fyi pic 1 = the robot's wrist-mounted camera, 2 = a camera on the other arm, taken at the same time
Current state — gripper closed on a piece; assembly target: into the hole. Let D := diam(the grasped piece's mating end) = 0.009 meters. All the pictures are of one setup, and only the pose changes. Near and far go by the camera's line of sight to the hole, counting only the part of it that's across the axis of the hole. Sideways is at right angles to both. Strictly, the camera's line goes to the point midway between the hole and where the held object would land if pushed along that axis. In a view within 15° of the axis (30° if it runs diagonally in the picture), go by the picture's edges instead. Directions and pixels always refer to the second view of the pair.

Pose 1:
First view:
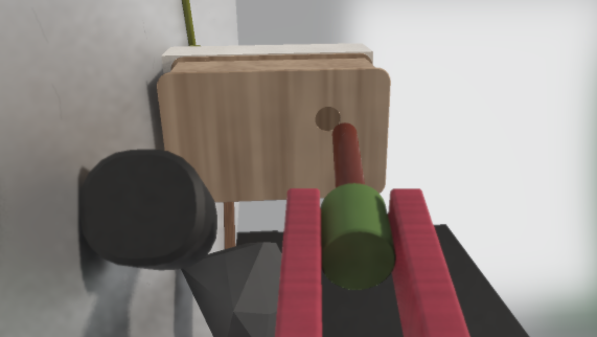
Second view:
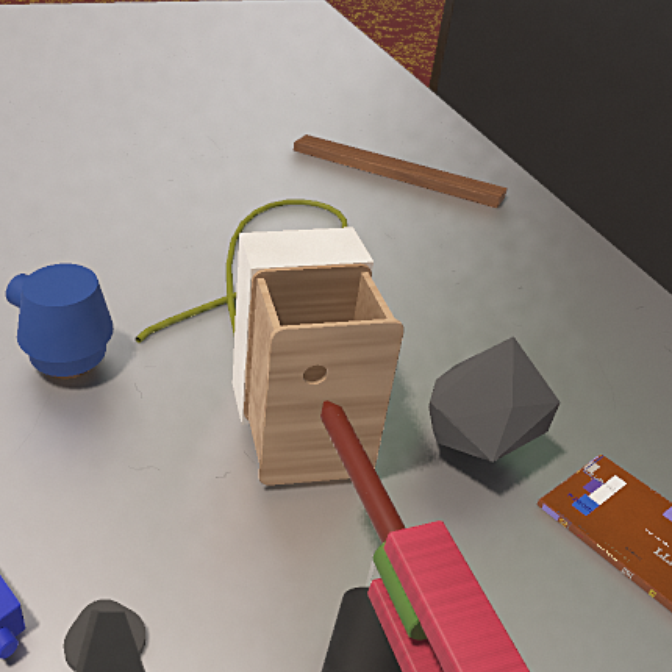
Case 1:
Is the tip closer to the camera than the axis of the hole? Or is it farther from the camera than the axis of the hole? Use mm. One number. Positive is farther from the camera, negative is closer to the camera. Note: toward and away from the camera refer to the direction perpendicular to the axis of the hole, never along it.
-3.9

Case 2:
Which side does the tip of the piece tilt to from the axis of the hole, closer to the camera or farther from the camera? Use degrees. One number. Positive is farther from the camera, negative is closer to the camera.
-8

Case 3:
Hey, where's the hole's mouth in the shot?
(315, 374)

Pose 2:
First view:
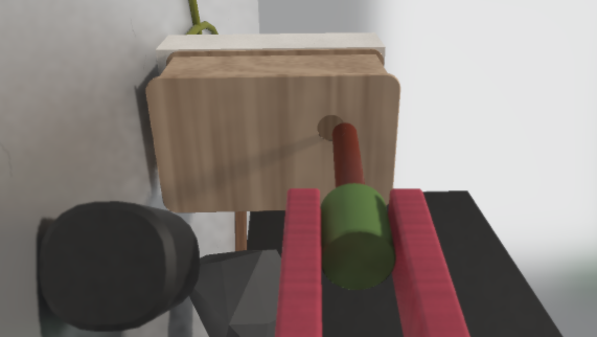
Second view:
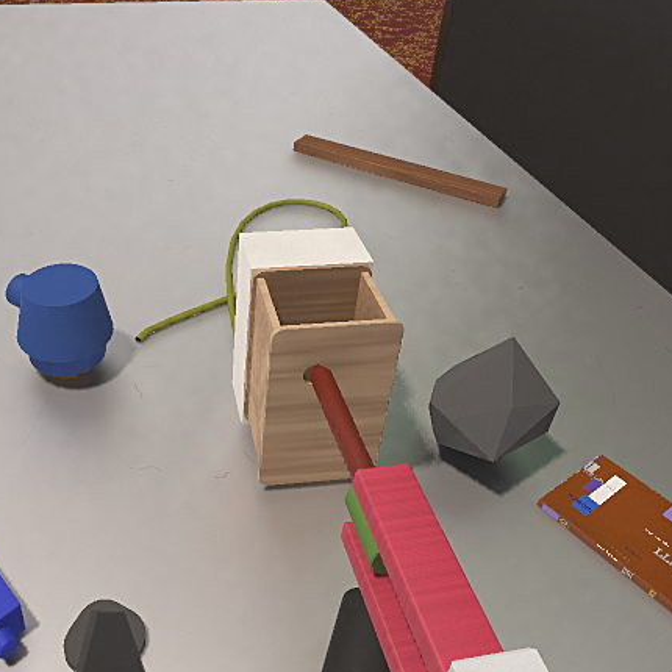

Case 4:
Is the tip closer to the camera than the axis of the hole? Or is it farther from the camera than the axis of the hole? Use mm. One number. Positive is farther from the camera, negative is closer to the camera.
-4.4

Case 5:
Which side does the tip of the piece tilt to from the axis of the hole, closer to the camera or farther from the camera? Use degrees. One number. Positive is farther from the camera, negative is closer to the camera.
-4

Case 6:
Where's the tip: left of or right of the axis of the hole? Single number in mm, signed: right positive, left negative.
1.7

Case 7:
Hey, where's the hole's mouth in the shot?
(315, 374)

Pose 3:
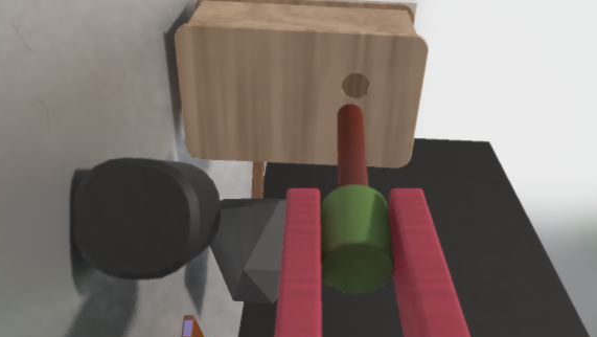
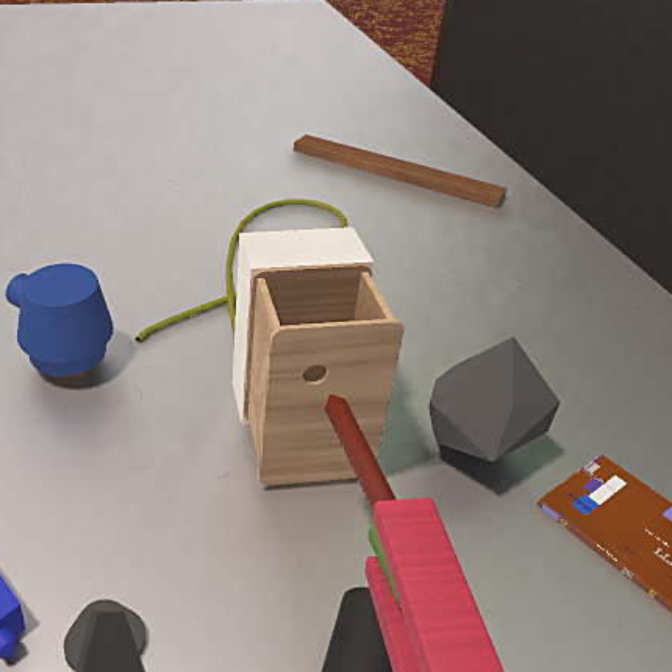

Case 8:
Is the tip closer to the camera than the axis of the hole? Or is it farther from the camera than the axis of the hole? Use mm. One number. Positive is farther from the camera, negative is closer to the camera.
3.5

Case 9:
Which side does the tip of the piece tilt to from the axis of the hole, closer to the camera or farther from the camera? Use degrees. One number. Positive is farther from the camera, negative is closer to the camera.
-2

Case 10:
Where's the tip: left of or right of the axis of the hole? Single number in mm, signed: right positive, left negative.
2.9

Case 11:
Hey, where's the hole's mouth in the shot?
(315, 374)

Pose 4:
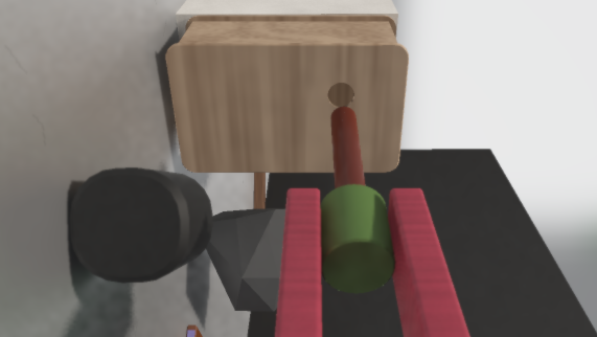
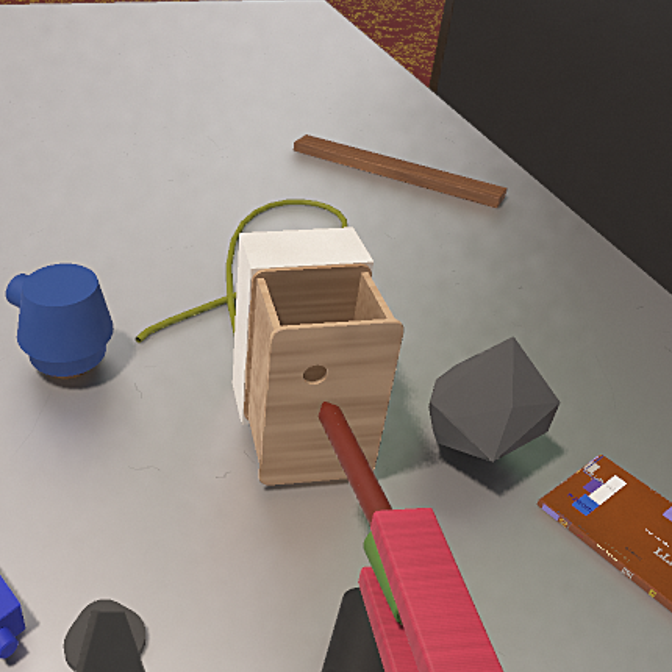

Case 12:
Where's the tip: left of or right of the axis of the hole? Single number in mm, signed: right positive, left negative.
-0.5

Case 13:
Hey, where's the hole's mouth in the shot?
(315, 374)
